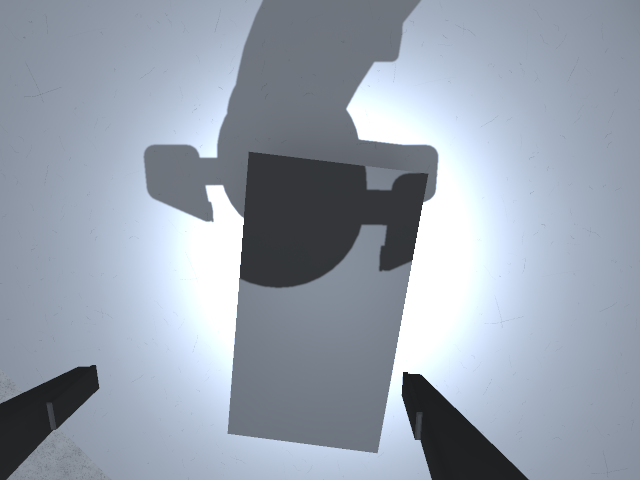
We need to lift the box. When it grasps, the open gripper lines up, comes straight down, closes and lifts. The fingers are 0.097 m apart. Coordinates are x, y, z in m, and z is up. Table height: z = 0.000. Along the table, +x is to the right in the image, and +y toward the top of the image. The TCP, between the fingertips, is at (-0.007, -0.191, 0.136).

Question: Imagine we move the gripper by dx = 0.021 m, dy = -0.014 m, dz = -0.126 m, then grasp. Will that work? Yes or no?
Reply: Yes

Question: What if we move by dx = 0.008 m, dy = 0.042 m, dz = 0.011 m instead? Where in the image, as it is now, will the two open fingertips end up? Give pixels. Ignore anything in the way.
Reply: (79, 257) and (448, 262)
